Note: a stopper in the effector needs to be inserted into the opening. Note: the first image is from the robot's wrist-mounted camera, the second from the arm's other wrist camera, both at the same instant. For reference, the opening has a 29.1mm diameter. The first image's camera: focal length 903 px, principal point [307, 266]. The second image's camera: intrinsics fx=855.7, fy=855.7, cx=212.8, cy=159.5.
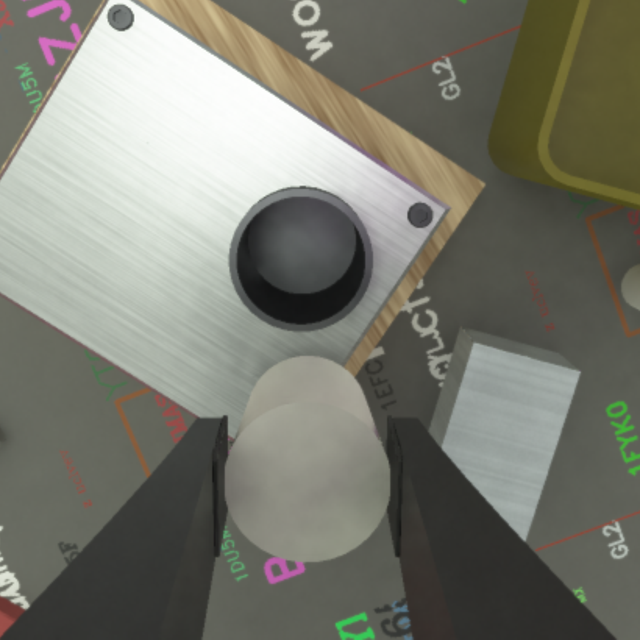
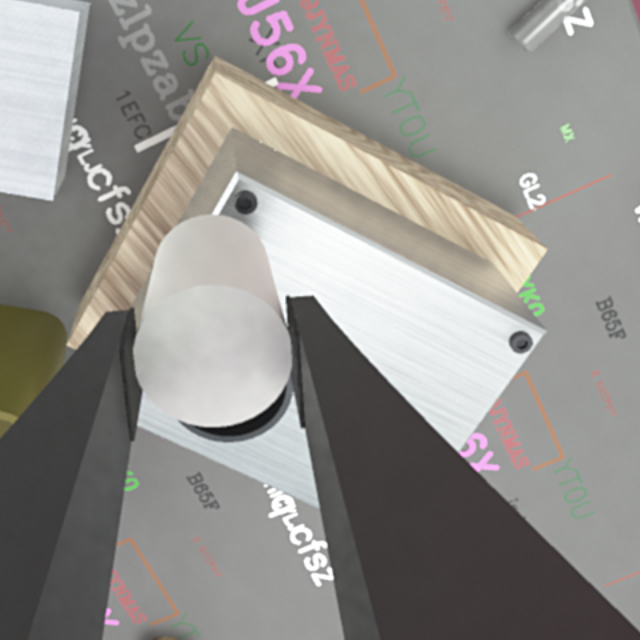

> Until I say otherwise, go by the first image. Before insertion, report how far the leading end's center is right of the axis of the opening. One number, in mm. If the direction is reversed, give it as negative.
1.4
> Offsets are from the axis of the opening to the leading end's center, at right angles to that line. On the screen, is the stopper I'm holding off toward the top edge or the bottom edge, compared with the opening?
bottom
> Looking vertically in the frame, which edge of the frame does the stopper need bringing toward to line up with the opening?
The top edge
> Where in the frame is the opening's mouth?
[300, 261]
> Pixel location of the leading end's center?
[307, 414]
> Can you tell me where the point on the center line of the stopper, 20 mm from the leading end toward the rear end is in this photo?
[307, 443]
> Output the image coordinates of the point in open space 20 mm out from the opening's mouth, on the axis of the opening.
[300, 274]
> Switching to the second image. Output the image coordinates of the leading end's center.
[211, 268]
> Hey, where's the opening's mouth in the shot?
[229, 387]
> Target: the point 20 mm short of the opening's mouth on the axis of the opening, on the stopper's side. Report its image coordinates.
[231, 434]
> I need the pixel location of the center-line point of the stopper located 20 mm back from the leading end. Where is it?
[212, 306]
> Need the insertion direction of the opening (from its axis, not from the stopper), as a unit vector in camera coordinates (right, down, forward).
[-0.01, -0.29, 0.96]
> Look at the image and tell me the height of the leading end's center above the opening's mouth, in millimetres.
3.6
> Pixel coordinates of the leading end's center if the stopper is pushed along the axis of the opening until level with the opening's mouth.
[211, 262]
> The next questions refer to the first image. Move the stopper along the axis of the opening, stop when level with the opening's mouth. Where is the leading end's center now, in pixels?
[307, 409]
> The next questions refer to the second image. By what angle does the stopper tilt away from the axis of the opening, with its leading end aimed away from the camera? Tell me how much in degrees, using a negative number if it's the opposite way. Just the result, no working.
0
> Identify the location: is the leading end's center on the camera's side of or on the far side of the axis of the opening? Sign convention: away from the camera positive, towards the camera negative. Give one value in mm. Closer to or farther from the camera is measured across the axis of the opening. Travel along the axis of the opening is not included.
-34.4
